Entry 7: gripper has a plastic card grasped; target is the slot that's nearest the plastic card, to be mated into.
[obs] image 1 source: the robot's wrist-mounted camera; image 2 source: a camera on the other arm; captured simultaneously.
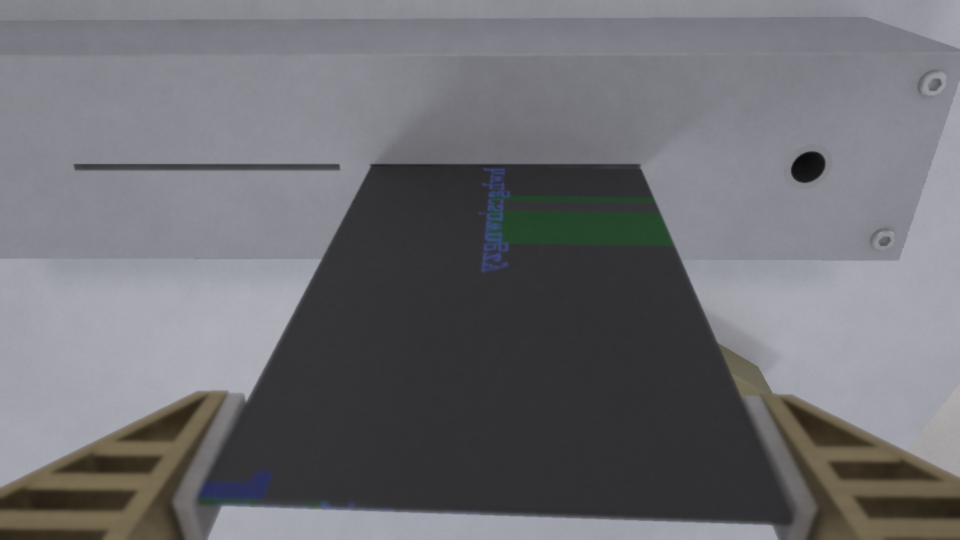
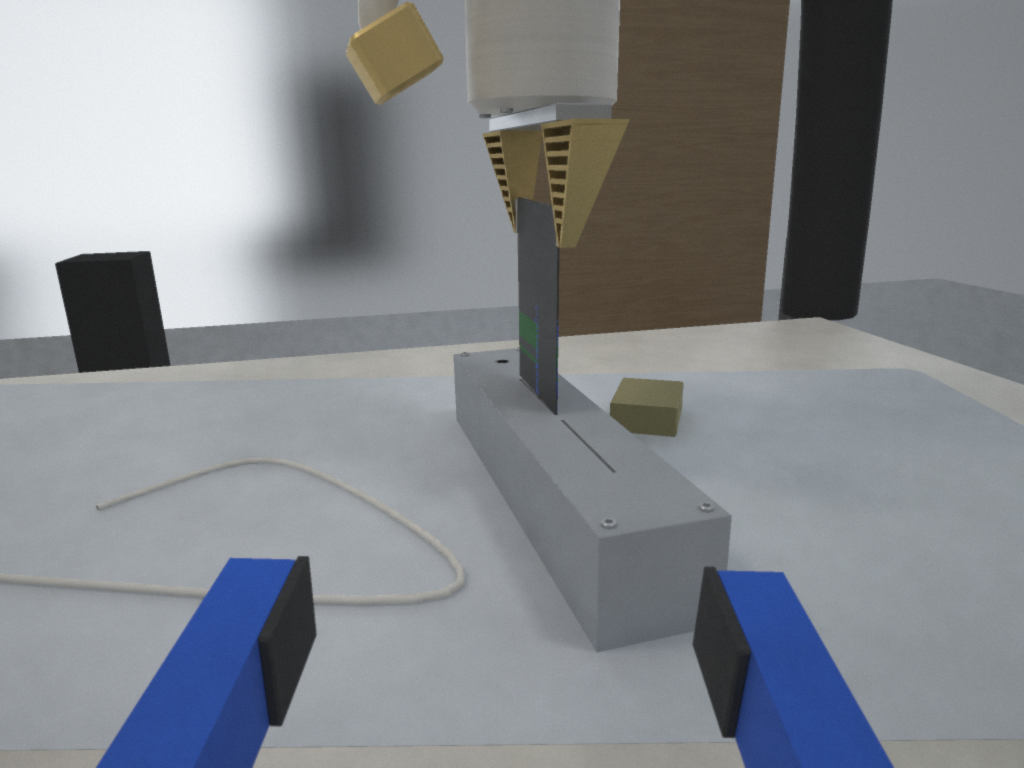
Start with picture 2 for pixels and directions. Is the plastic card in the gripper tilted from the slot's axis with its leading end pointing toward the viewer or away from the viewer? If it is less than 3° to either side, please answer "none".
none
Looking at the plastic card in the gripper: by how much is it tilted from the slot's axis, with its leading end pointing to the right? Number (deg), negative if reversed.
-1
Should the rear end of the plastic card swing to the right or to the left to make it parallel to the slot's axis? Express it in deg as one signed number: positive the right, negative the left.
-1
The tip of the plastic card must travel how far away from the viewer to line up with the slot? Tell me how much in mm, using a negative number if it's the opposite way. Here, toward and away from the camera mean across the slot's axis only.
0.0
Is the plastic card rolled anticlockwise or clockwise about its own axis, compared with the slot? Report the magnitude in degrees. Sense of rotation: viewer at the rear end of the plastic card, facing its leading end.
0°
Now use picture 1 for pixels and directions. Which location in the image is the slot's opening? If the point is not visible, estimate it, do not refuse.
(504, 167)
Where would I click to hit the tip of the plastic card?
(505, 169)
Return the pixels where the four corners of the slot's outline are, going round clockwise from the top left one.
(374, 164), (636, 163), (635, 170), (375, 170)
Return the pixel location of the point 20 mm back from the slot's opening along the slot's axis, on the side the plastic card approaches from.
(506, 207)
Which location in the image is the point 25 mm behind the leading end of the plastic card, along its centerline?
(502, 222)
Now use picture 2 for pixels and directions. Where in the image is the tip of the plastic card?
(537, 393)
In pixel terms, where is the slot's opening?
(537, 395)
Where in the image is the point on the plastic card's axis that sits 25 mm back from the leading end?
(537, 341)
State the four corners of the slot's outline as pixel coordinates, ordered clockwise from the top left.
(519, 379), (522, 379), (557, 414), (554, 414)
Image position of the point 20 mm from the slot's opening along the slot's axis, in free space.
(536, 353)
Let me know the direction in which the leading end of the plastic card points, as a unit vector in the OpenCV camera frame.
[0.01, 0.94, 0.33]
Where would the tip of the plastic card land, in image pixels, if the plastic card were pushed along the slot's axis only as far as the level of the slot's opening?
(537, 395)
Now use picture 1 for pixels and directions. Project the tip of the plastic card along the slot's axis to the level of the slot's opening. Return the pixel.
(504, 167)
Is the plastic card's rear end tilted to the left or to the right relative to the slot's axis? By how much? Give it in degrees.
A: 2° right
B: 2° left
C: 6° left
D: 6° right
B
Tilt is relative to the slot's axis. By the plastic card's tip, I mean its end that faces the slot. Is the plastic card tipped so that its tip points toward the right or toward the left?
Its tip points toward the right.
